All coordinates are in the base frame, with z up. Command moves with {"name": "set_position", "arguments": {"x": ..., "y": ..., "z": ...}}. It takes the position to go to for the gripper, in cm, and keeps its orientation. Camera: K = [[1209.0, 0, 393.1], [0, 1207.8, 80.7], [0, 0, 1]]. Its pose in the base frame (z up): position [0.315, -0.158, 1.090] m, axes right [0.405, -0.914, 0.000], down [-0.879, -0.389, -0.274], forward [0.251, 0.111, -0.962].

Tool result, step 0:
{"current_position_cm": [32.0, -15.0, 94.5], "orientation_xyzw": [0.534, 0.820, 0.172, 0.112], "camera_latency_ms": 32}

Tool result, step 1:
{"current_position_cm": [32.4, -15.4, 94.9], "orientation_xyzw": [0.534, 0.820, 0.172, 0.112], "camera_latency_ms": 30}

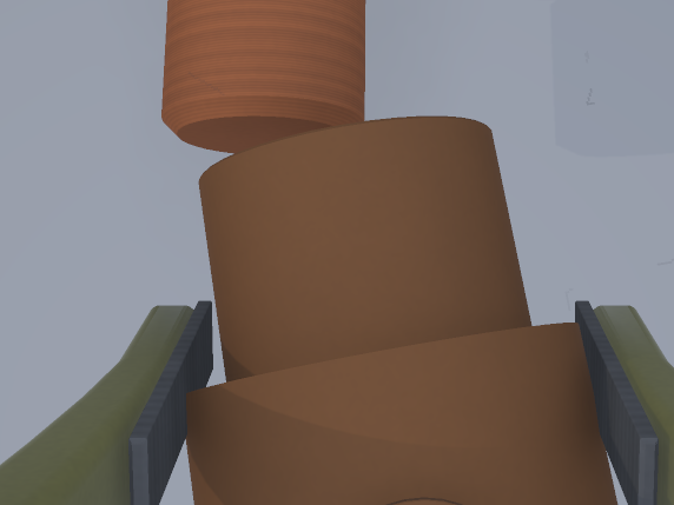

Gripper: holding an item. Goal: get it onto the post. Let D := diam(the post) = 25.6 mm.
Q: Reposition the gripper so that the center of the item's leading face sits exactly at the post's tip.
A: {"name": "set_position", "arguments": {"x": 32.5, "y": -14.1, "z": 93.2}}
